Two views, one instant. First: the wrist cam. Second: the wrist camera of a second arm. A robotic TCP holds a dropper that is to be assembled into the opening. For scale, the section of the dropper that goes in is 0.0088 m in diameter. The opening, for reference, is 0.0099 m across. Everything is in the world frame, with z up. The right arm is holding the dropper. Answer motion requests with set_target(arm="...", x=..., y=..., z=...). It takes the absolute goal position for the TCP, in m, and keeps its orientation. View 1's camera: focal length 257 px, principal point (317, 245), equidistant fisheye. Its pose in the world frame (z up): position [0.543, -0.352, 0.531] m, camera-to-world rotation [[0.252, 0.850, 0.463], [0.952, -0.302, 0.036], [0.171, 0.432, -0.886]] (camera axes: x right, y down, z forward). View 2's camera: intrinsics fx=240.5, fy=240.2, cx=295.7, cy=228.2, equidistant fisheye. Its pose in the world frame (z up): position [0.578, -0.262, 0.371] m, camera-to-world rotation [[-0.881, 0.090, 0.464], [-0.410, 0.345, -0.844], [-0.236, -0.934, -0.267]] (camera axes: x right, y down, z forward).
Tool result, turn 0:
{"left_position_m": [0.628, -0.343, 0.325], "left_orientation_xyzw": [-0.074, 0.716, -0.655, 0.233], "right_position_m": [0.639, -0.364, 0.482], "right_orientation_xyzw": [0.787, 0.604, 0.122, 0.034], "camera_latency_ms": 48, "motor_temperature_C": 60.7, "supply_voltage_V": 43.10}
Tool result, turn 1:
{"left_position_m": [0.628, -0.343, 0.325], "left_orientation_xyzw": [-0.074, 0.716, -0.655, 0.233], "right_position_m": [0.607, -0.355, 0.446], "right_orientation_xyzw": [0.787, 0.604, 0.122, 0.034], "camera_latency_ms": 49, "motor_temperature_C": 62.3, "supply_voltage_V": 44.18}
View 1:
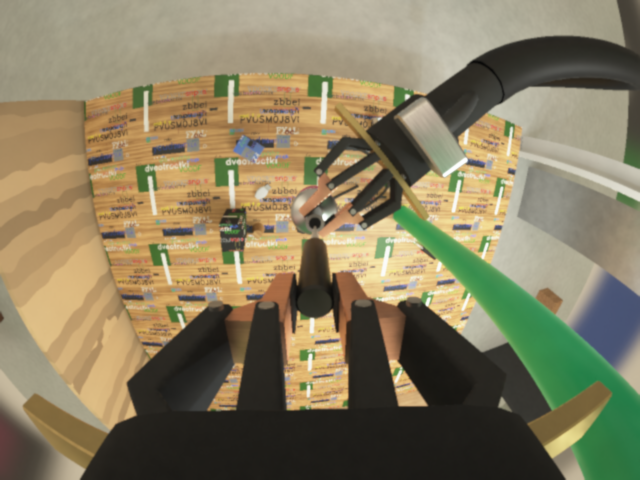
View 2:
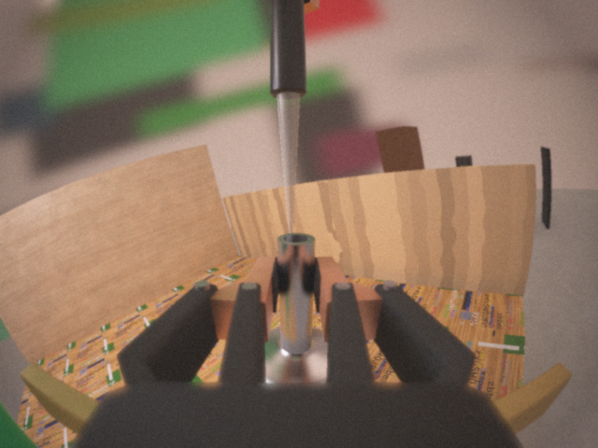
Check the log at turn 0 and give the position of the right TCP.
[0.639, -0.364, 0.482]
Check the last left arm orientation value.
[-0.074, 0.716, -0.655, 0.233]
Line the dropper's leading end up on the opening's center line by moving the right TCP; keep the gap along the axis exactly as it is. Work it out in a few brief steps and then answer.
Now at [0.607, -0.355, 0.446]
Move by [-0.003, 0.001, 0.000]
x: 0.607 - 0.003 = 0.604
y: -0.355 + 0.001 = -0.354
z: 0.446 + 0.000 = 0.446
Final answer: set_target(arm="right", x=0.604, y=-0.354, z=0.446)
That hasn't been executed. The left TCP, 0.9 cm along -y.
set_target(arm="left", x=0.628, y=-0.352, z=0.325)
